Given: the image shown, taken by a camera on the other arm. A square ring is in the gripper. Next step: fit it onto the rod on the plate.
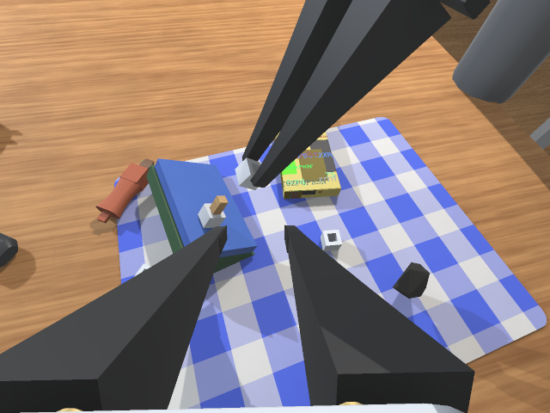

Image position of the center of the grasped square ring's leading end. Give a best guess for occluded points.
[245, 179]
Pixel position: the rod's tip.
[222, 199]
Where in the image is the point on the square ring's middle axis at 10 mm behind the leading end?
[254, 171]
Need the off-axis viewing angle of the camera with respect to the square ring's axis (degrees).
55
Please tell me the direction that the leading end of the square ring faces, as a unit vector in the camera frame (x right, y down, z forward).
[-0.66, 0.50, 0.56]
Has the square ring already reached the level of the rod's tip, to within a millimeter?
no
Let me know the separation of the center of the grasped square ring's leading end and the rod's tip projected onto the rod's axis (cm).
2.78
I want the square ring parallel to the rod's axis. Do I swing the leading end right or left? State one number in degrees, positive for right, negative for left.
10
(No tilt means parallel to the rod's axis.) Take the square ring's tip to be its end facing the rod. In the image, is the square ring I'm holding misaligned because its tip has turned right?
No
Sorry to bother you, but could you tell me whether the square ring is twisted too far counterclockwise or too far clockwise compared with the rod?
Clockwise
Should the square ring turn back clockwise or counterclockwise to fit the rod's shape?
counterclockwise
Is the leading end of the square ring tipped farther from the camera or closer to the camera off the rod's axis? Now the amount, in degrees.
4 deg farther
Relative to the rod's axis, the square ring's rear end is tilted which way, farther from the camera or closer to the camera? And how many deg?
4 deg closer
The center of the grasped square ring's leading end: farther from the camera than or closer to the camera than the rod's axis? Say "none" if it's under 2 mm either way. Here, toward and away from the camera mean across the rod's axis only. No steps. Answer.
closer
